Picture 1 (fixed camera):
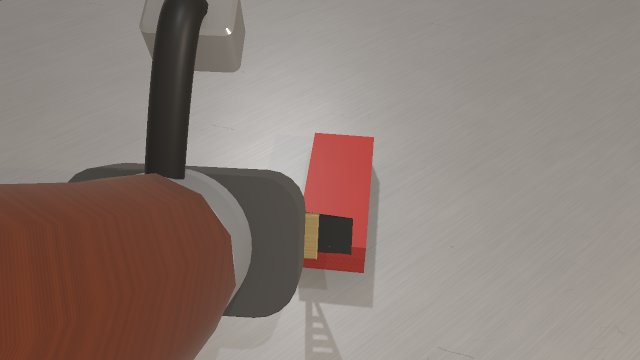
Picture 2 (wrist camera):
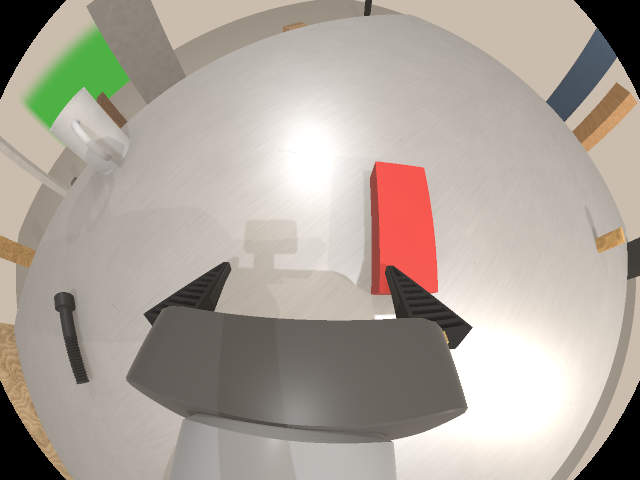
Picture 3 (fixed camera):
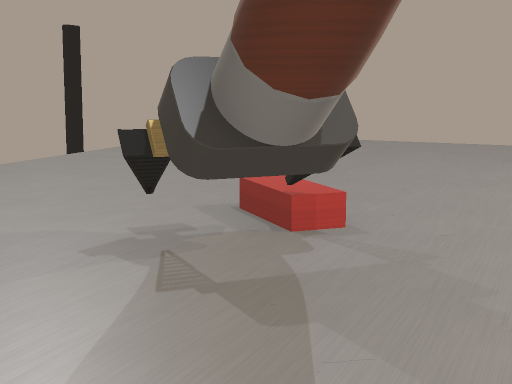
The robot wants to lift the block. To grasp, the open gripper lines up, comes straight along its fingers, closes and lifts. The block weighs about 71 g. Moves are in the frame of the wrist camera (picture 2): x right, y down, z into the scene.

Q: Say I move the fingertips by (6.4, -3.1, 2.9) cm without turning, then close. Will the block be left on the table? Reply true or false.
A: false

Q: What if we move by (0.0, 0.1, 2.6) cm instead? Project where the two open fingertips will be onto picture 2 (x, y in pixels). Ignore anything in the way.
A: (245, 263) and (374, 265)
